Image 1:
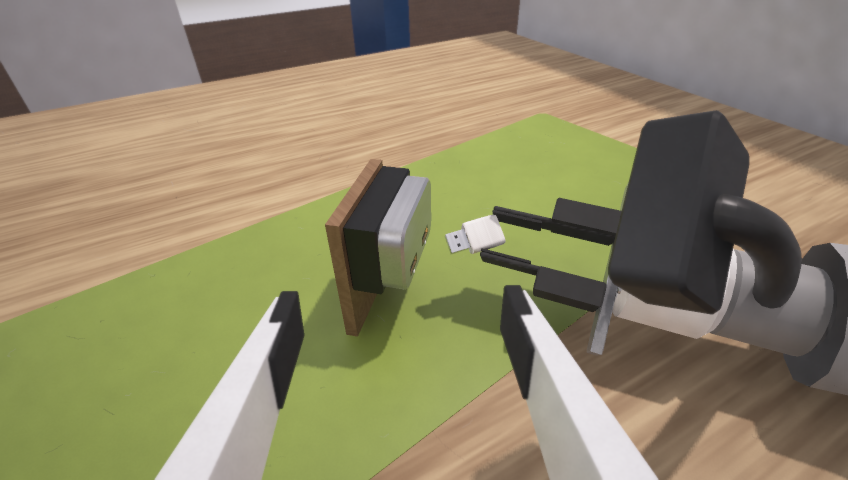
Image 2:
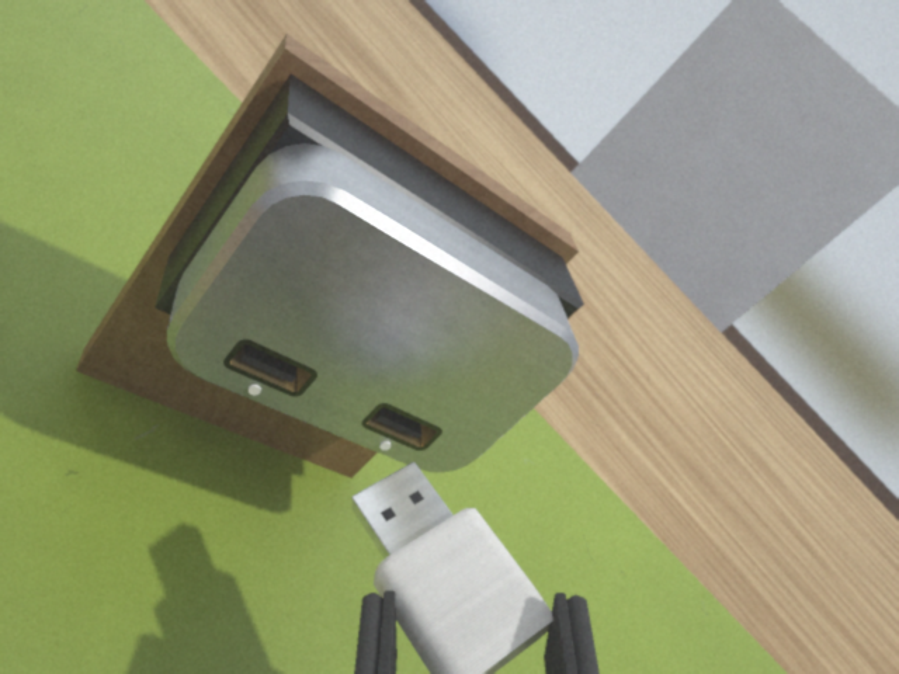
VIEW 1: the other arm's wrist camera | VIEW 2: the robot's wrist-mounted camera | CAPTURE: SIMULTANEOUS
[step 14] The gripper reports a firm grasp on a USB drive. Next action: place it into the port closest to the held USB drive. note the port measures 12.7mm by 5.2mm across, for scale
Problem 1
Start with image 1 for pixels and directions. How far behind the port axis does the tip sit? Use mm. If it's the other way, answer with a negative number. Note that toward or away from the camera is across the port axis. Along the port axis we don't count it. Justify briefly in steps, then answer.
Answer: Image 1: tip at [447, 244], port at [424, 235]
Image 2: tip at [382, 484], port at [402, 427]
Let g be the gap along the axis, d the offset away from image 1's camera, and s the offset downward in image 1
s ≈ 3.7 mm
In image 1 it looks 14.3 mm out along the axis: 0.98 g + 0.2 d = 14.3
In image 2 it looks 8.7 mm out along the axis: 0.73 g + 0.68 d + 0.11 s = 8.7
Solving: g = 15.5 mm, d = -4.4 mm
Final answer: -4.4
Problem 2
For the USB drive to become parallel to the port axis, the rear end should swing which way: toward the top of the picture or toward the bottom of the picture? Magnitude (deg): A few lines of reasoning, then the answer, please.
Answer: Tip at [447, 244]
30 mm back along its center line: [494, 230]
If it were straight, that would be at [498, 251]
The difference has a component of 20.5 px toward the top of the picture
At about 1.69 px/mm, that's 20.5 / 1.69 = 12.1 mm
Its rear end leans asin(12.1 / 30) = 24° that way, so its tip points toward the bottom of the picture
Final answer: down, 24 deg
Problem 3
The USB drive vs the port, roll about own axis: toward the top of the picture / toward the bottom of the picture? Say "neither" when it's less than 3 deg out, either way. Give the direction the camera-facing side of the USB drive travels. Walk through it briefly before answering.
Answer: Across its tip, its midline runs from [444, 235] to [451, 254]
Matched to the port, that would run from [444, 239] to [451, 250]
So it's rolled about 38° toward the bottom of the picture
Final answer: down
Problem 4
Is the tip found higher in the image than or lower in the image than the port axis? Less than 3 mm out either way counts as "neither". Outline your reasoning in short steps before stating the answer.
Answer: Tip at [447, 244], port at [424, 235]
Gap along the axis ≈ 15.5 mm
Pushed straight in, it lands at [422, 241]
Its miss has a component of 6.1 px toward the bottom of the picture
Scale that way ≈ 1.65 px/mm
Offset = 6.1 / 1.65 = 3.7 mm
Final answer: lower
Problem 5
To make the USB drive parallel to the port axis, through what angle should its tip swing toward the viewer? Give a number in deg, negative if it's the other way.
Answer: -21
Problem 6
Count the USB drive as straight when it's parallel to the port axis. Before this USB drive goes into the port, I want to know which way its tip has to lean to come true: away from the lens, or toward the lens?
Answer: Away from the lens
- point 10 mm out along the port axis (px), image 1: [440, 237]
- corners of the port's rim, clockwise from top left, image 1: [427, 225], [427, 232], [422, 245], [422, 238]
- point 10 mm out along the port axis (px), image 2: [407, 469]
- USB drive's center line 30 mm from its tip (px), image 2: [493, 643]
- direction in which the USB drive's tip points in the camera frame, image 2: [-0.58, -0.68, 0.45]
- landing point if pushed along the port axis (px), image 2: [376, 416]
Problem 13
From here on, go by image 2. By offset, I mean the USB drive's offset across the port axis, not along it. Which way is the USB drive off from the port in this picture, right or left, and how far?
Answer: Left, 4.5 mm
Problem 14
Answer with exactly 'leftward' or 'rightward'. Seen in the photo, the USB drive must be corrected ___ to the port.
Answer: rightward
